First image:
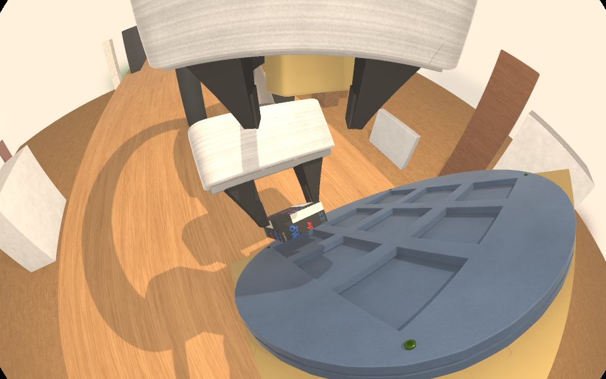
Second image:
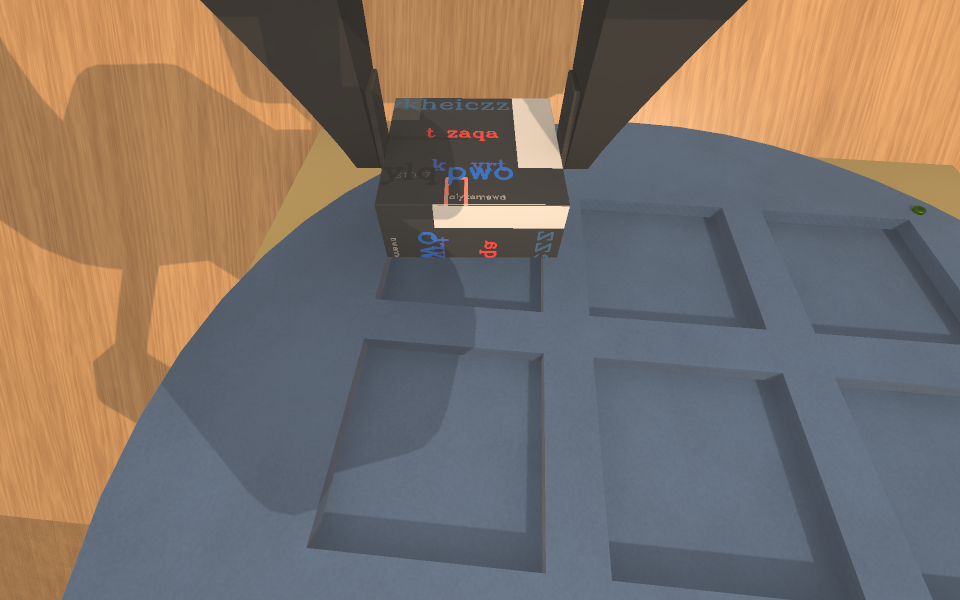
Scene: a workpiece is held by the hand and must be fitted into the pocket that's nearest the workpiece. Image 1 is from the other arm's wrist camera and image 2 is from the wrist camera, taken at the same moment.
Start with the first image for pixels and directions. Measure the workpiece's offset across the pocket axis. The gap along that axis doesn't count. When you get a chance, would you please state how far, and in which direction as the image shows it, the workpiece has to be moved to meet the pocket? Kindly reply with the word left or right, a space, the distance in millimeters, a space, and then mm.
right 1 mm
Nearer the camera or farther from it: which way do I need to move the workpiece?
Nearer the camera.
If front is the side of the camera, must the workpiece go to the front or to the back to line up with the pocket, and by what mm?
To the front, 8 mm.
